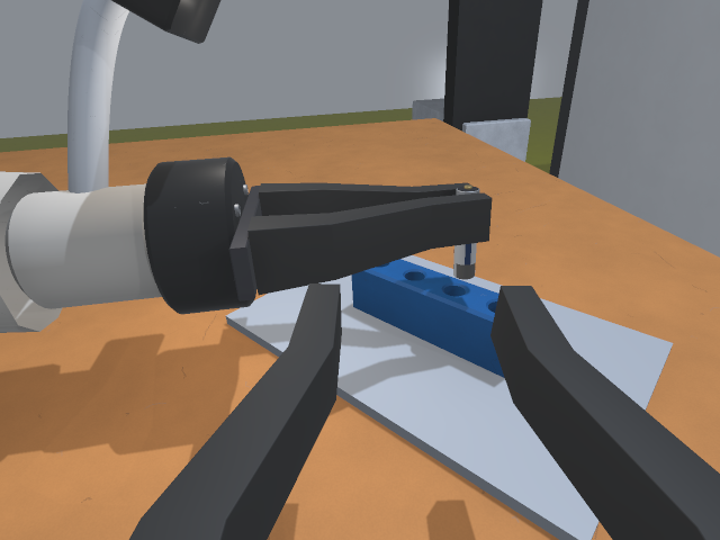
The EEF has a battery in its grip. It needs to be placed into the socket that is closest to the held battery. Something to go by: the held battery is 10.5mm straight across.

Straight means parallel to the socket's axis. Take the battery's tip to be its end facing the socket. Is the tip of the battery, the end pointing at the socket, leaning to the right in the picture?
Yes
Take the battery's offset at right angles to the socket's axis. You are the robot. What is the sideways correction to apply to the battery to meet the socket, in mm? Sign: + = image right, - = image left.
-4.0 mm
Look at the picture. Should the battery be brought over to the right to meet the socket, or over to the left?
left
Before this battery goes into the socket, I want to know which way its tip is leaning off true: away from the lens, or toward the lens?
Toward the lens
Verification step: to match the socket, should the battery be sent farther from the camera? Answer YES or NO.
NO
